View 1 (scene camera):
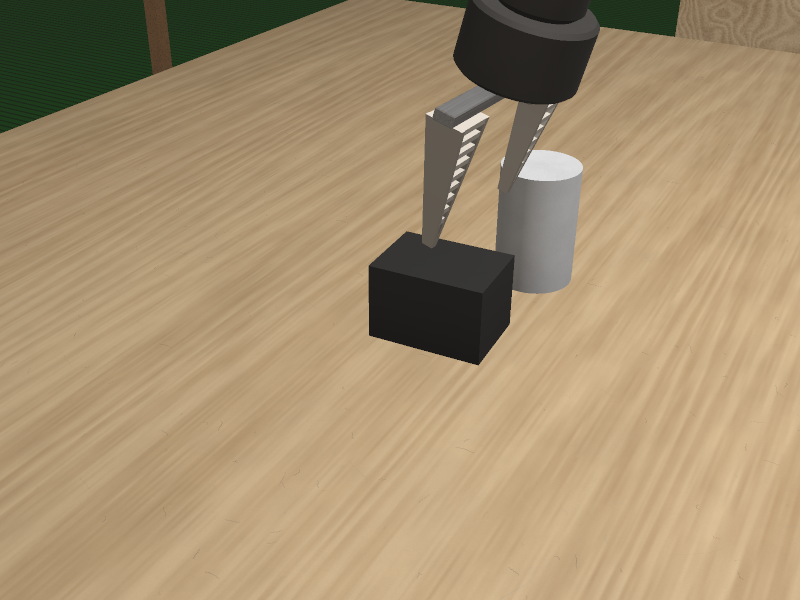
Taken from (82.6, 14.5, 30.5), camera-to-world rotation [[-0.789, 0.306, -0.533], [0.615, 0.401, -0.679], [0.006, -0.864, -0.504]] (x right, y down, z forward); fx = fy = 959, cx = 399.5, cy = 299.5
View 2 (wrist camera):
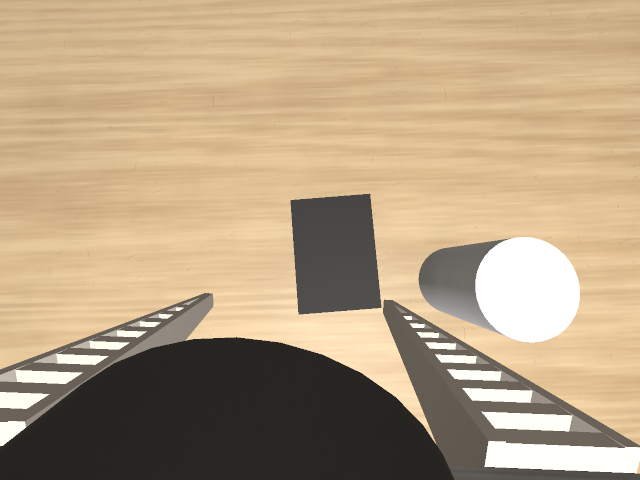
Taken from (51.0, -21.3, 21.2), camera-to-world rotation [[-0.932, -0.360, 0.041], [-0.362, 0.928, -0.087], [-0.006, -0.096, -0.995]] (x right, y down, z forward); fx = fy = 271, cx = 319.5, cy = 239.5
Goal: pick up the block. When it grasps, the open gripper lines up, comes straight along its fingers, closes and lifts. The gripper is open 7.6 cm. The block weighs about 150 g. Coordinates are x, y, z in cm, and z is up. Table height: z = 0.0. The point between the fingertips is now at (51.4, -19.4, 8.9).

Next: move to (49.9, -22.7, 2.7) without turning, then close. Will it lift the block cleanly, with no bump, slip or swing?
Yes

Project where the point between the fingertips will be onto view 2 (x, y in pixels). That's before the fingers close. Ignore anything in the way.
(344, 253)

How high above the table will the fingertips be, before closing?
2.7 cm

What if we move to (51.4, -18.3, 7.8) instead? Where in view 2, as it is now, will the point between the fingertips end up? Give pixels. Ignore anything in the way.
(291, 322)

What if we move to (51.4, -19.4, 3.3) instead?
(305, 291)

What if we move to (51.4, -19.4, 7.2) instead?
(300, 298)

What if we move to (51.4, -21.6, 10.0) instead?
(315, 256)

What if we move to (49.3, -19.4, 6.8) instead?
(340, 313)

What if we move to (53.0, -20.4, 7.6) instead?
(278, 269)

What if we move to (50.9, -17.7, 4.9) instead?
(302, 325)

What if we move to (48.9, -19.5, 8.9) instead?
(351, 321)
